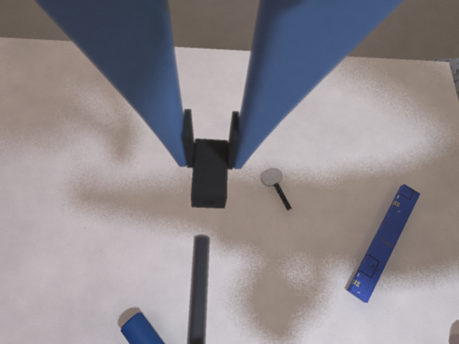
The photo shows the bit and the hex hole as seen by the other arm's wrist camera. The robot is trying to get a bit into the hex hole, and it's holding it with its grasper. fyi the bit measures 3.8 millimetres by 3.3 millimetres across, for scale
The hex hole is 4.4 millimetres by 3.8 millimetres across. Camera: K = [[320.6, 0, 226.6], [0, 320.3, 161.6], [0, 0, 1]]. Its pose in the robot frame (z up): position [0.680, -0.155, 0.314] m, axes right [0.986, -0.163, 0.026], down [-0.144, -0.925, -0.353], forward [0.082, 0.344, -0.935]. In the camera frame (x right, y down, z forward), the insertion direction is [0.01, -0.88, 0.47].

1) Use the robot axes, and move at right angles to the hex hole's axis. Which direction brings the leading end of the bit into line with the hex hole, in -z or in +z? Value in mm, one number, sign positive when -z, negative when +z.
35.6
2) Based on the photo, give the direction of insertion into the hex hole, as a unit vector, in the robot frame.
[0.18, 0.98, -0.12]
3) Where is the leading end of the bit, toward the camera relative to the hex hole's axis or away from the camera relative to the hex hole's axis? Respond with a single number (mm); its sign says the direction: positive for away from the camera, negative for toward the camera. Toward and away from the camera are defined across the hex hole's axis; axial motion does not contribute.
-35.8
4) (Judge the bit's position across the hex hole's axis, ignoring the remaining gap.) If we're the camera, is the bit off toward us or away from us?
toward us
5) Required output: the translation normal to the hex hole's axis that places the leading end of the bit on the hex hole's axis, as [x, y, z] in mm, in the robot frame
[-0.9, -4.3, -35.6]
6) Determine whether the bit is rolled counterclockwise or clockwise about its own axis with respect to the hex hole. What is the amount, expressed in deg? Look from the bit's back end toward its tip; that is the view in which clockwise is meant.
Unclear from this view: probably between 12° clockwise and 18° counterclockwise. A closer look or another angle would help.
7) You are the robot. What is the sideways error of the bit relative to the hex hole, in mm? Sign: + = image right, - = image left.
-1.5 mm
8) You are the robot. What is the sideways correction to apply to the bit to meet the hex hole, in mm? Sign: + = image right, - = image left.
+1.5 mm
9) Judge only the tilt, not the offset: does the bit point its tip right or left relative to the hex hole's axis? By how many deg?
0°
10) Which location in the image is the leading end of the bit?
[202, 236]
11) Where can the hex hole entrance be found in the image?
[208, 202]
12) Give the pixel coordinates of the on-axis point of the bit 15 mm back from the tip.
[198, 304]
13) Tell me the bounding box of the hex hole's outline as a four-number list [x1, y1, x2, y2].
[203, 200, 214, 204]
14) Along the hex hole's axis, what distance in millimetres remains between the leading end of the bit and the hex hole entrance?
22.1 mm
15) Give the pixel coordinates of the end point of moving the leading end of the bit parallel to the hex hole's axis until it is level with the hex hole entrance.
[206, 155]
